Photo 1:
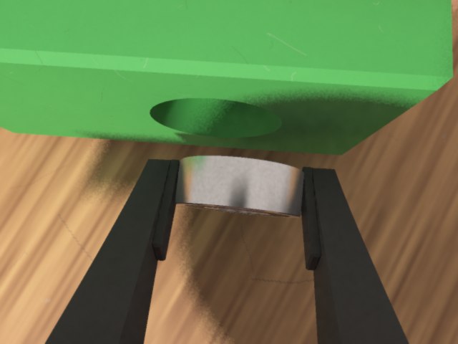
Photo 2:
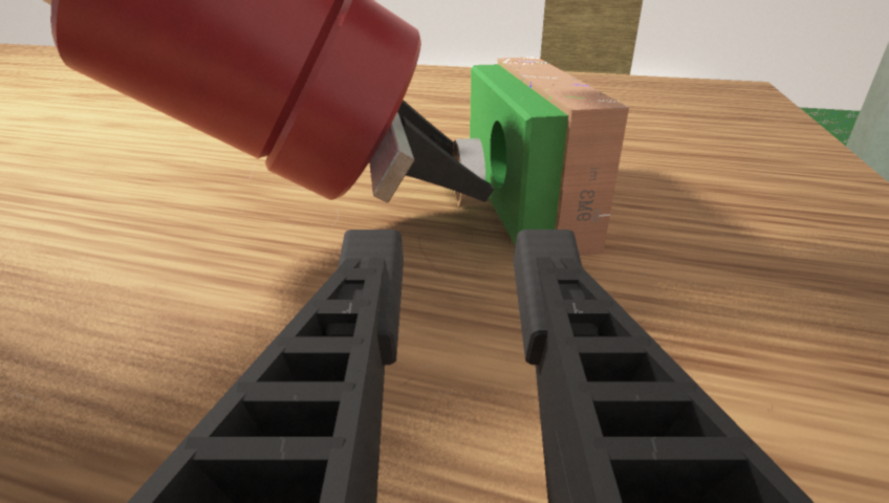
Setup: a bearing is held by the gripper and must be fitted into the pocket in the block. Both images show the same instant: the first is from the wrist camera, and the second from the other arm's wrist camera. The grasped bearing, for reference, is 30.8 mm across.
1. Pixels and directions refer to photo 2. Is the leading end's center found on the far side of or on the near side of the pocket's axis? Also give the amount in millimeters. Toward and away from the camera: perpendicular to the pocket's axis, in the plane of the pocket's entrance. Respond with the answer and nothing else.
4.7 mm to the near side
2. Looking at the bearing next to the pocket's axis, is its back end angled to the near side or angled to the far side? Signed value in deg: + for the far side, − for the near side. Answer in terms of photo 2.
2
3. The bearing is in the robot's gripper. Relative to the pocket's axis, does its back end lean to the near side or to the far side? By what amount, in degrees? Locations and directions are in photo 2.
2° to the far side
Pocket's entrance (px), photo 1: (216, 121)
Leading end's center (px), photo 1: (241, 168)
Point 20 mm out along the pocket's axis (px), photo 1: (209, 203)
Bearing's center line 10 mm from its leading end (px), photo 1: (237, 208)
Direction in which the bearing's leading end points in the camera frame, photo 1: [0.11, -0.98, 0.14]
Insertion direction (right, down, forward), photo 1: [0.07, -0.99, 0.15]
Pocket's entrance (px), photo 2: (497, 154)
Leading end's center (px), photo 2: (479, 171)
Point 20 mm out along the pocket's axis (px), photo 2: (456, 157)
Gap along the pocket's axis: 10.3 mm
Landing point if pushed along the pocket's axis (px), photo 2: (500, 170)
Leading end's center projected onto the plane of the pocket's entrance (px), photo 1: (244, 128)
